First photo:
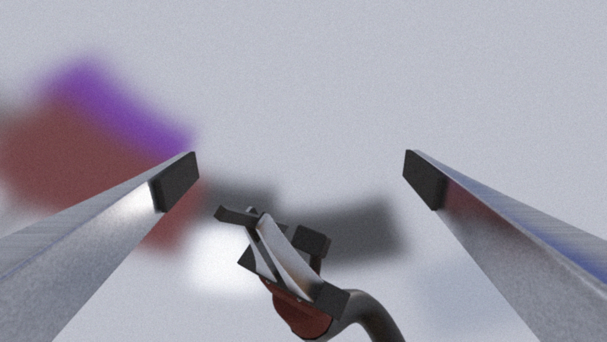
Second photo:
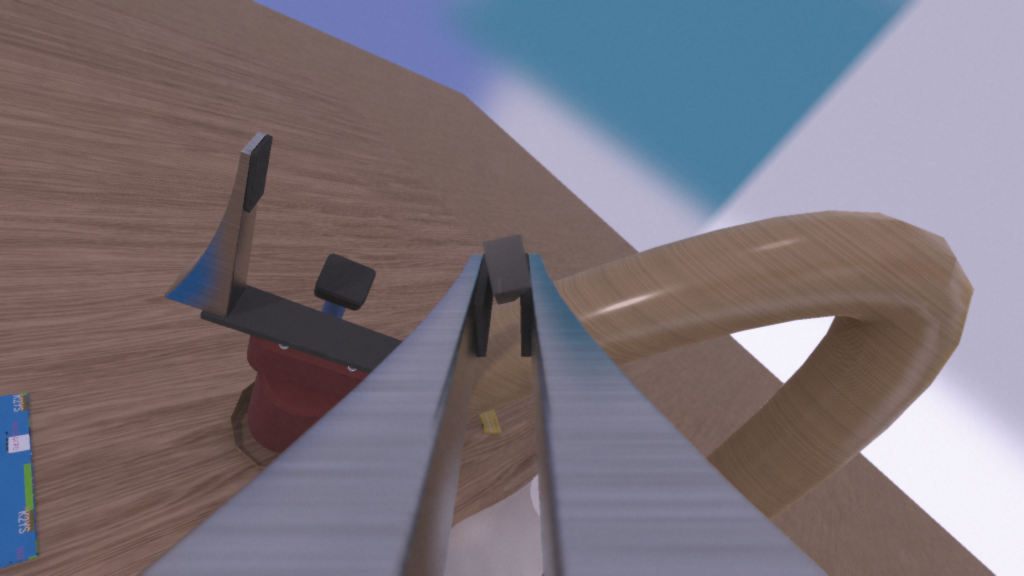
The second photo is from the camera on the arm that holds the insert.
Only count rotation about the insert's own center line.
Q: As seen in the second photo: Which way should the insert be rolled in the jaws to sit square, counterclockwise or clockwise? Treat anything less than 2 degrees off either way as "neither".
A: Clockwise

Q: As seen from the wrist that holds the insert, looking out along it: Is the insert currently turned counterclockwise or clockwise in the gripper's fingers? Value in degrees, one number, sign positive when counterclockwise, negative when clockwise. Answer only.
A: 12

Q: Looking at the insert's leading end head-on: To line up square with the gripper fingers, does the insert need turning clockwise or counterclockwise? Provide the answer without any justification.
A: Counterclockwise

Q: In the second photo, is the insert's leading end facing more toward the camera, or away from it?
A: Away

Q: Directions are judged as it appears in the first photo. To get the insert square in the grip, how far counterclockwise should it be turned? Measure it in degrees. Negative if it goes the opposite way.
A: 12
